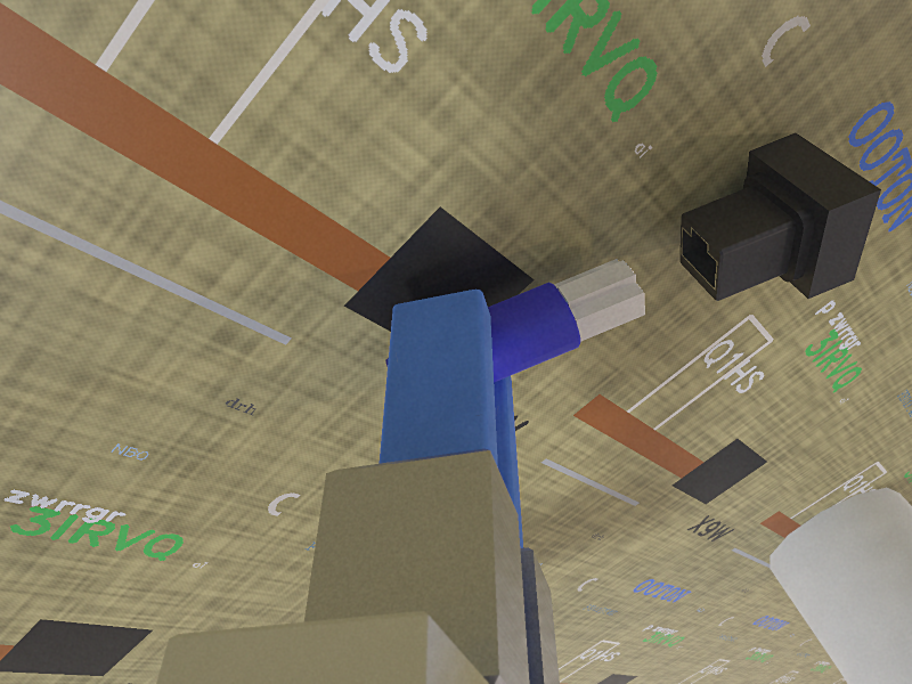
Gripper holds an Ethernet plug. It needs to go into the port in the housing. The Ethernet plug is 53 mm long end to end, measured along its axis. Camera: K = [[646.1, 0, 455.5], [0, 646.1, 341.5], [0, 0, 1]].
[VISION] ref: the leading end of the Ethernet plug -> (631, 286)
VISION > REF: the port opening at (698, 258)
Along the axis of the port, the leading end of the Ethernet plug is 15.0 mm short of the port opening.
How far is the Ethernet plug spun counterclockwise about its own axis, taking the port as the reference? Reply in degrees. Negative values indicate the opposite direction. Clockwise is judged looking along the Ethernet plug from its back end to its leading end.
0
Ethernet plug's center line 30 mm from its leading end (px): (498, 341)
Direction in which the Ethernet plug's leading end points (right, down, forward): [0.92, -0.38, 0.03]
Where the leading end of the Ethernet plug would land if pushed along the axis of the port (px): (697, 259)
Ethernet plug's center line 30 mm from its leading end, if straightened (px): (498, 340)
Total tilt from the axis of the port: 1°
